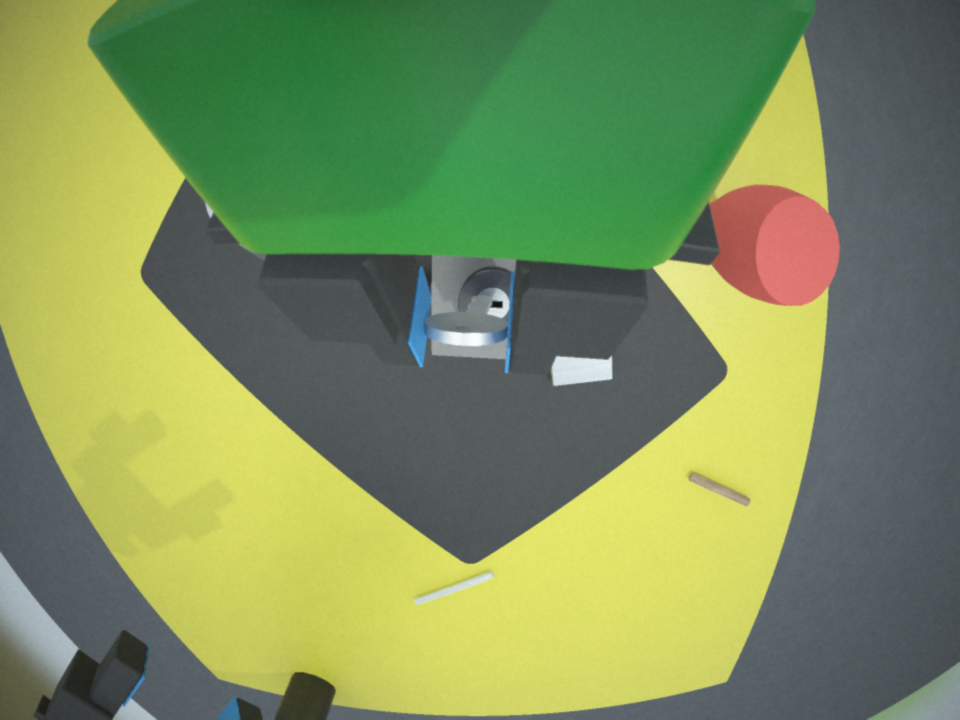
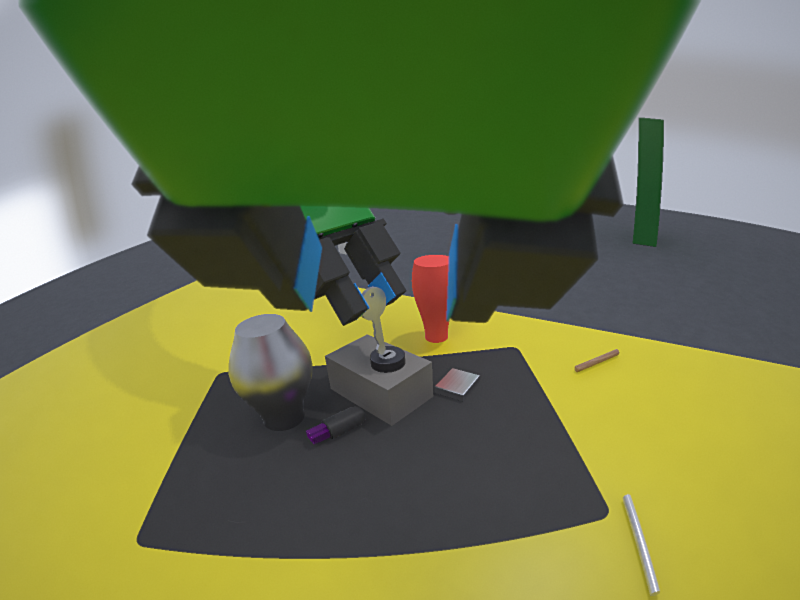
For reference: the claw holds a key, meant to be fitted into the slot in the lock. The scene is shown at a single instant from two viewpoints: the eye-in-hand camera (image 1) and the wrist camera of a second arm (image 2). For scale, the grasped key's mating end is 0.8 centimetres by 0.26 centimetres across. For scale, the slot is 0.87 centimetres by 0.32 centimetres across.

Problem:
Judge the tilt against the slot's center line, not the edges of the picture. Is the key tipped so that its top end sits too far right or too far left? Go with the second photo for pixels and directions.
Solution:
left
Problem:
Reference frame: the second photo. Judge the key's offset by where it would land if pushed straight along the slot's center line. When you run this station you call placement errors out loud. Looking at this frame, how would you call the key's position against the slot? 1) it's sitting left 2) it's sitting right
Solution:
1
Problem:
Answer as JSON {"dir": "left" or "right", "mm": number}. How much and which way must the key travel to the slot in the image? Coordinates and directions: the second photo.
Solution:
{"dir": "right", "mm": 4.6}
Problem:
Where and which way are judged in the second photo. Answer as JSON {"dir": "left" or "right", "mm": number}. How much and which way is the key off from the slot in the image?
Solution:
{"dir": "left", "mm": 4.6}
